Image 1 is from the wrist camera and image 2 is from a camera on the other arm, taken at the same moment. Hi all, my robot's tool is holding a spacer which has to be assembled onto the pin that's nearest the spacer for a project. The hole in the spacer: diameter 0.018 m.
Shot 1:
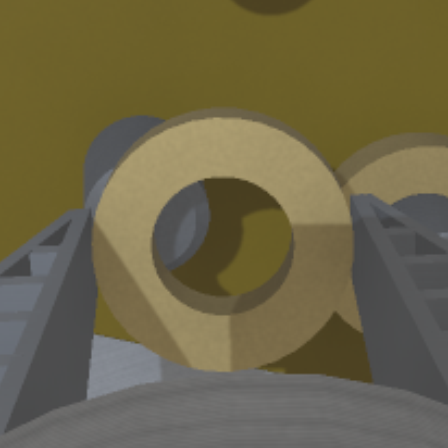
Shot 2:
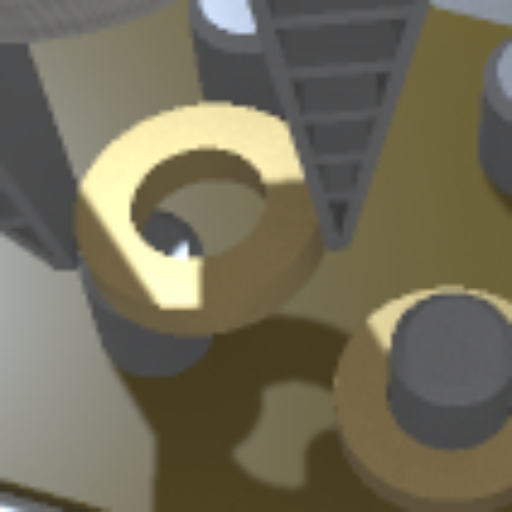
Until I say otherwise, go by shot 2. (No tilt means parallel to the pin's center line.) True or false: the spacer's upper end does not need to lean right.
false
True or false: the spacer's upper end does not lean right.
true
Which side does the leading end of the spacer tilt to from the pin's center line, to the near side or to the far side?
Near side
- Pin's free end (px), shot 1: (147, 223)
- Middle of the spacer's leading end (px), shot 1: (223, 230)
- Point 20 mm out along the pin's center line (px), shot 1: (155, 292)
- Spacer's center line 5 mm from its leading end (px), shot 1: (222, 242)
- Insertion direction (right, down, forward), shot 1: [-0.11, -0.25, 0.96]
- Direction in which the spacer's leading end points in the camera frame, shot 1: [0.00, -0.13, 0.99]
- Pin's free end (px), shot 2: (139, 255)
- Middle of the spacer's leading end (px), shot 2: (208, 234)
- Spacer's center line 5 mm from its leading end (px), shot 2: (200, 210)
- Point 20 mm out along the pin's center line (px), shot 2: (120, 174)
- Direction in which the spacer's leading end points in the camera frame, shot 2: [0.12, 0.47, 0.88]
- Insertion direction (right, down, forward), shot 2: [0.01, 0.36, 0.93]
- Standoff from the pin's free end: 4.7 mm
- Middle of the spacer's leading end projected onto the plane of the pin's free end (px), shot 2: (211, 251)
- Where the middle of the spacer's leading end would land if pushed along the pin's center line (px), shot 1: (219, 216)
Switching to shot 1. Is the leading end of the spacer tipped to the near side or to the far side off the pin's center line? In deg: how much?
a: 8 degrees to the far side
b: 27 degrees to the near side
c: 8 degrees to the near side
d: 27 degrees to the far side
a
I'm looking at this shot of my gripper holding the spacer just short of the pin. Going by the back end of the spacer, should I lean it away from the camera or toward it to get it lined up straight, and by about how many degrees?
Away from the camera, 8°
